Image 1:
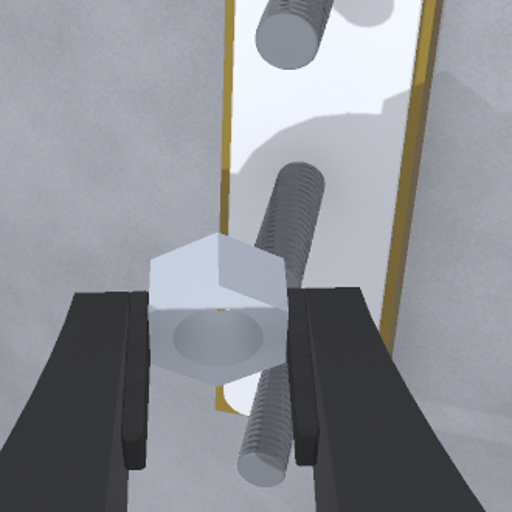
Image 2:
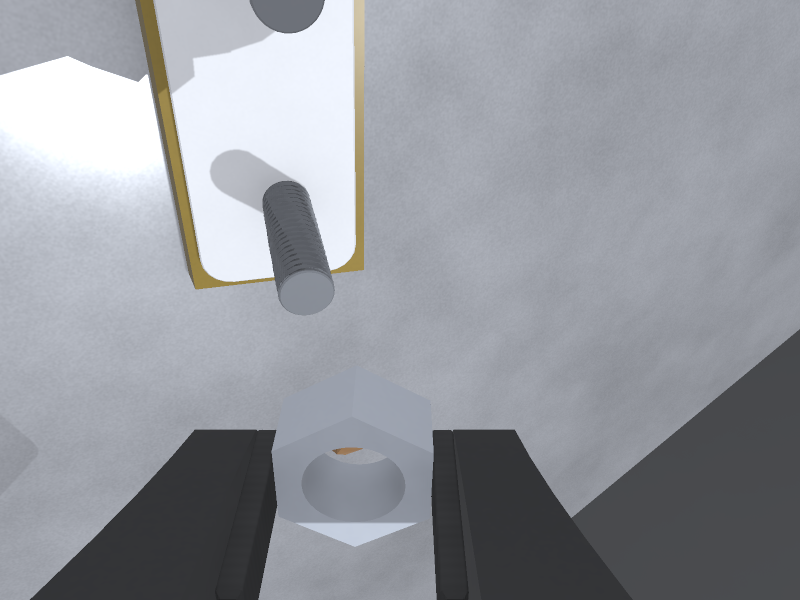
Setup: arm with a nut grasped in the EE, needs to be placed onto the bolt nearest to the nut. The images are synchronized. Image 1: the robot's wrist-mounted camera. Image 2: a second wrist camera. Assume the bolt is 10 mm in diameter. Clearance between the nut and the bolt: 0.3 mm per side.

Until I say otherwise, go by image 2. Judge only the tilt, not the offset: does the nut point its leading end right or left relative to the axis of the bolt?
right
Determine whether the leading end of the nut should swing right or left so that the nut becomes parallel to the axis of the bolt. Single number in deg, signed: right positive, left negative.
-13
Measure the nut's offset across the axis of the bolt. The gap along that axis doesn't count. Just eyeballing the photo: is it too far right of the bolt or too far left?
It's too far right.
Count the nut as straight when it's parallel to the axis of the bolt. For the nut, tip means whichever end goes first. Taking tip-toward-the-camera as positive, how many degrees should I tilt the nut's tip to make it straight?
10 degrees
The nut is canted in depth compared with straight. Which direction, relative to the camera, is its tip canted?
Away from the camera
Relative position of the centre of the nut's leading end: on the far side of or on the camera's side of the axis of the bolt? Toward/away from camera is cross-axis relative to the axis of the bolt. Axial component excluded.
camera's side
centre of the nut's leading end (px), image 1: (217, 283)
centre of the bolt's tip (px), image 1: (286, 42)
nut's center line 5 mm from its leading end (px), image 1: (217, 315)
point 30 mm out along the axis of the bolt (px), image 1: (245, 151)
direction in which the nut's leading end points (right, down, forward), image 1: [-0.01, -0.62, 0.78]
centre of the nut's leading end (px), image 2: (357, 429)
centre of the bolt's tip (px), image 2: (307, 294)
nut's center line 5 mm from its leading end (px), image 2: (355, 461)
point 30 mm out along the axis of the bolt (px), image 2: (337, 426)
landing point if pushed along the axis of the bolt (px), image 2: (307, 234)
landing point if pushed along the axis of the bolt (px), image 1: (277, 110)
